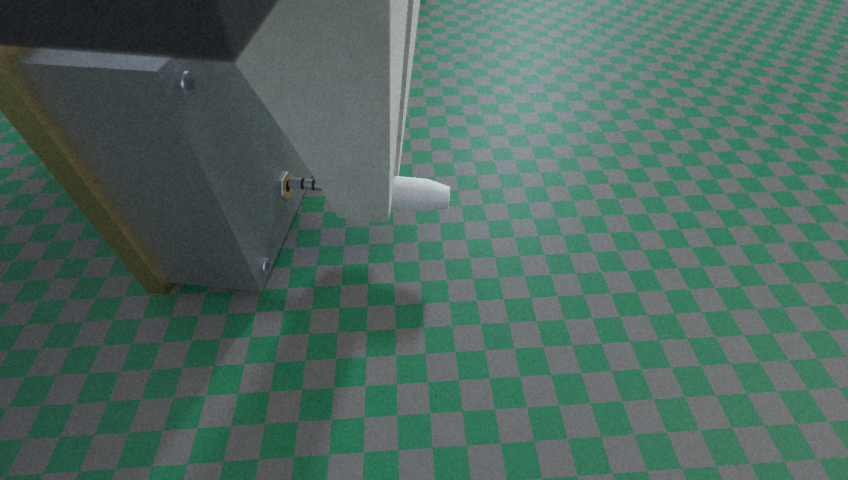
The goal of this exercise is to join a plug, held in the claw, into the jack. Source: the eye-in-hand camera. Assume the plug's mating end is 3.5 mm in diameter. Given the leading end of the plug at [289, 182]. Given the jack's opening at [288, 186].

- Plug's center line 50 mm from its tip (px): [448, 197]
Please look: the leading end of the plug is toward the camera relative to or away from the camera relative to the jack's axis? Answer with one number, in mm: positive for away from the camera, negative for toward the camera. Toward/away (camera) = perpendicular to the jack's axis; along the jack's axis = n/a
-2.2
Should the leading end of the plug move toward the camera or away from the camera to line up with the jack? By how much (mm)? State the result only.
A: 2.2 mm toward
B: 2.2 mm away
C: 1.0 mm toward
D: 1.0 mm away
B
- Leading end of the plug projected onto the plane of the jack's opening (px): [285, 182]
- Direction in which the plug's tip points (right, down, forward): [-0.99, -0.10, 0.08]
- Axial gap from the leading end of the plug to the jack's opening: 1.2 mm
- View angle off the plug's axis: 68°
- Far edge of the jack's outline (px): [290, 186]
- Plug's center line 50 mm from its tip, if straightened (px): [448, 195]
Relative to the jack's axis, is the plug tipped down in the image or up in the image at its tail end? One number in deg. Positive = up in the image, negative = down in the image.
-1
